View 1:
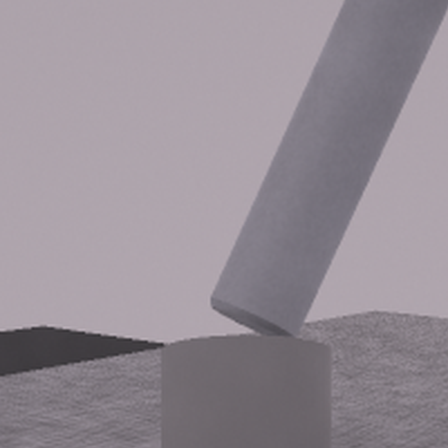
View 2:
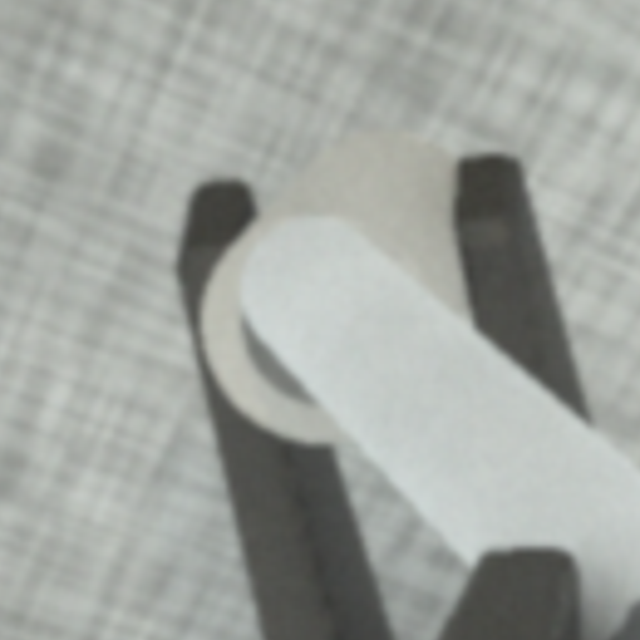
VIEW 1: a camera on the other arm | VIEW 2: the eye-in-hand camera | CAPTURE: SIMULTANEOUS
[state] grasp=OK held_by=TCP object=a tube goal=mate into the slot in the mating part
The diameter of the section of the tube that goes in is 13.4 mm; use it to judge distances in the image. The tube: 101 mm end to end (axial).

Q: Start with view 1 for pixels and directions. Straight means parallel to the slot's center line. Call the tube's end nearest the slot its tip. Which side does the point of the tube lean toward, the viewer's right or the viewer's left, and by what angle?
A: The viewer's left, 25°

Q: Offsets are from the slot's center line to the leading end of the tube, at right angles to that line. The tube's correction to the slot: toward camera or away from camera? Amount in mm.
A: Toward camera, 5.6 mm.

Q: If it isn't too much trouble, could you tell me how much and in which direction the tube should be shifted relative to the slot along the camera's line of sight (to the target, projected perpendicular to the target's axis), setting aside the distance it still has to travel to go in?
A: 5.6 mm toward the camera

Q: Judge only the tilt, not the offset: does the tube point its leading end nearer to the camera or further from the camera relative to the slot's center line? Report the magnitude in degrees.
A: Further, 6 deg

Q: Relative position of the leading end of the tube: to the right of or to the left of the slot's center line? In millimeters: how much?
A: Right, 0.5 mm
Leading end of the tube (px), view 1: (250, 325)
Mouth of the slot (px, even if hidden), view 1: (246, 351)
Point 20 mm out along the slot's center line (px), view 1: (246, 204)
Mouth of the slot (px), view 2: (321, 330)
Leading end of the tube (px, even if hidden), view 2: (308, 284)
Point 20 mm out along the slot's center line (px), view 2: (283, 386)
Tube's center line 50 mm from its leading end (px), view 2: (488, 456)
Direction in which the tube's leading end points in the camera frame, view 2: [-0.44, -0.37, 0.82]
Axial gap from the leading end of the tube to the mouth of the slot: 4.6 mm
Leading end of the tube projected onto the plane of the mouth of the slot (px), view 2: (317, 273)
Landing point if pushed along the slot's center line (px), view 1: (250, 358)

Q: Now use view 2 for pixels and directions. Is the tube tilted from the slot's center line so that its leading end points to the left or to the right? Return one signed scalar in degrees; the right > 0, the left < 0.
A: -25
